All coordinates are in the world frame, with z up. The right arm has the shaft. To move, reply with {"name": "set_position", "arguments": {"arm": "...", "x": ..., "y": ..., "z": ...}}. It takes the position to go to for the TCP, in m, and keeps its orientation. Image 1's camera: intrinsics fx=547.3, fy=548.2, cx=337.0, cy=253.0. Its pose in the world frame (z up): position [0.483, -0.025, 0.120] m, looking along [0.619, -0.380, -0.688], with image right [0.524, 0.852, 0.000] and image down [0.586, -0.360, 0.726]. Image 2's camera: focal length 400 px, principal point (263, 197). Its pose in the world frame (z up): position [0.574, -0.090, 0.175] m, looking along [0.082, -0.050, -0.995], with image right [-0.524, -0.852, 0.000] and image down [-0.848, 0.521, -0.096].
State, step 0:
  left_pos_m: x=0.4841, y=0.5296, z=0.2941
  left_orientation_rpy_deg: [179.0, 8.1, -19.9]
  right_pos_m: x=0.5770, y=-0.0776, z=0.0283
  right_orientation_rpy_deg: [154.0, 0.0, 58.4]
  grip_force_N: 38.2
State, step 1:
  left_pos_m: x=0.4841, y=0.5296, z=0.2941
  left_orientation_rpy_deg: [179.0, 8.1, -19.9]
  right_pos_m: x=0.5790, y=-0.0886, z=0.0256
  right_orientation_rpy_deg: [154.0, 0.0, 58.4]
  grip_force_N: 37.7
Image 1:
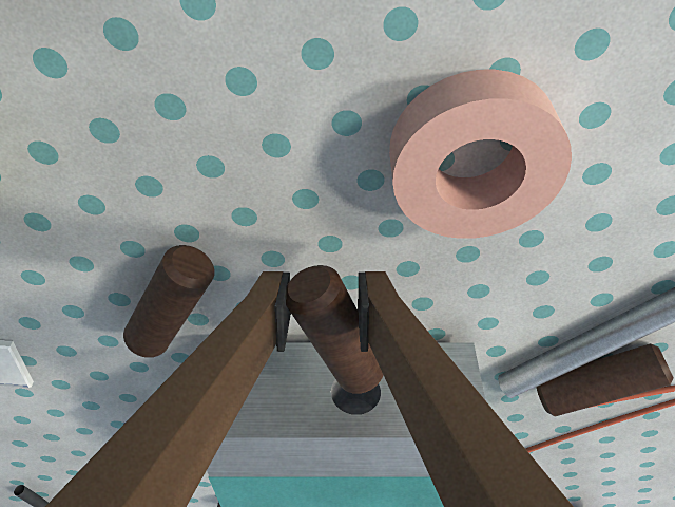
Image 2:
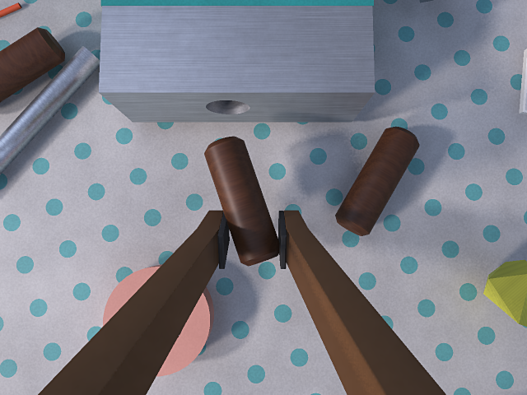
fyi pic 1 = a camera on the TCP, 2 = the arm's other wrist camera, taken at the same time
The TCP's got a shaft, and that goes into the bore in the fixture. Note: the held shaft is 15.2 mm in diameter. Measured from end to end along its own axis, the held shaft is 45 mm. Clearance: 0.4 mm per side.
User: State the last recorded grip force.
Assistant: 37.7 N
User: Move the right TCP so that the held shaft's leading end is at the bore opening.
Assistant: {"name": "set_position", "arguments": {"arm": "right", "x": 0.5896, "y": -0.0971, "z": 0.0241}}
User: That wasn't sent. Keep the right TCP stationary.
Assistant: {"name": "set_position", "arguments": {"arm": "right", "x": 0.5790, "y": -0.0886, "z": 0.0256}}
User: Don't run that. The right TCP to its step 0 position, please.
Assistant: {"name": "set_position", "arguments": {"arm": "right", "x": 0.5770, "y": -0.0776, "z": 0.0283}}
